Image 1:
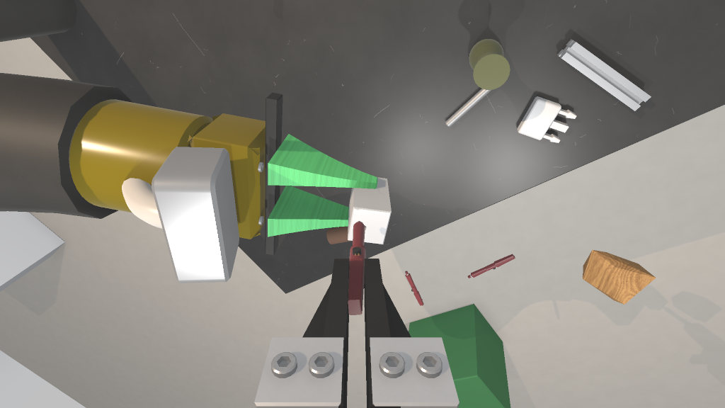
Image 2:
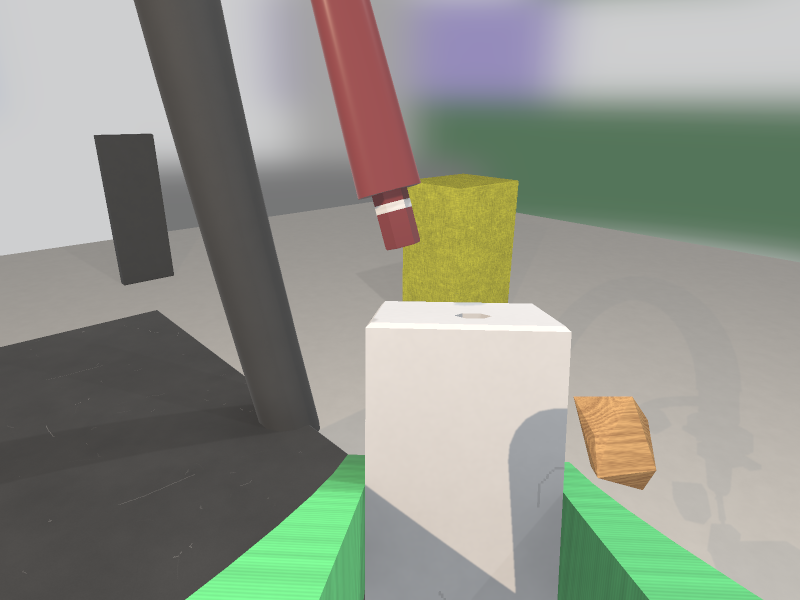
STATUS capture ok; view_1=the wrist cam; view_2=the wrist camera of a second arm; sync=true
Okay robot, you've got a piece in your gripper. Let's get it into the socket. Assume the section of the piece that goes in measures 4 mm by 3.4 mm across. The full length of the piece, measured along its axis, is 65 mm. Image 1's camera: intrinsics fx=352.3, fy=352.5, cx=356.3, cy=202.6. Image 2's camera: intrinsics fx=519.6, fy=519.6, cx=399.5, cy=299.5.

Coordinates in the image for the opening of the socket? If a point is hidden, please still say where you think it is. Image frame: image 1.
[362, 227]
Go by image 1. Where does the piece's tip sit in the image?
[359, 224]
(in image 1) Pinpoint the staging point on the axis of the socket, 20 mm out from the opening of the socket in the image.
[362, 254]
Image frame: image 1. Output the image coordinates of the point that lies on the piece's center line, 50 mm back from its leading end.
[356, 280]
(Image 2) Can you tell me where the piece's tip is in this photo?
[403, 246]
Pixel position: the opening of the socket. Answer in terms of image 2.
[472, 315]
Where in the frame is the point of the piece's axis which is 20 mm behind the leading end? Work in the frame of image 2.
[355, 58]
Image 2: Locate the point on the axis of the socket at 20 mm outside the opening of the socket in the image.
[478, 138]
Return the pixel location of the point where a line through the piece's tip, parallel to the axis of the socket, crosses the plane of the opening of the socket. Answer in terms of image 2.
[402, 318]
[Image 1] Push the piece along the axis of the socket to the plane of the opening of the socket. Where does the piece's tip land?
[359, 214]
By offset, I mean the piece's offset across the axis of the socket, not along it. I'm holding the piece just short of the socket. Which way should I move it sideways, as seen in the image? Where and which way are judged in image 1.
Right.
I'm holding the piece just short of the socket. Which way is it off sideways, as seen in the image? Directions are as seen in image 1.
Left.
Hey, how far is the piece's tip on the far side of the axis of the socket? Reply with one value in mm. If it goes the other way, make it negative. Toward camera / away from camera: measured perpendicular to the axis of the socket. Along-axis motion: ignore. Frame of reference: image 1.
-8
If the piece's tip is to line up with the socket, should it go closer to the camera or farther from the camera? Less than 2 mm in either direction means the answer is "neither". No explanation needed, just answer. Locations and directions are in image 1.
farther
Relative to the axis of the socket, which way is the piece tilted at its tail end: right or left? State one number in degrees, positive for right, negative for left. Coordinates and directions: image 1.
-1.0
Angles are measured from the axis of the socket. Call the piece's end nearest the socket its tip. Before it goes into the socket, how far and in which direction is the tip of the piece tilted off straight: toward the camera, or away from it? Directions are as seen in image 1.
15.4° away from the camera
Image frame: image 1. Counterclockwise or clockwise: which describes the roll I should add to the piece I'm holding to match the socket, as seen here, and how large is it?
Clockwise, 11.8°.
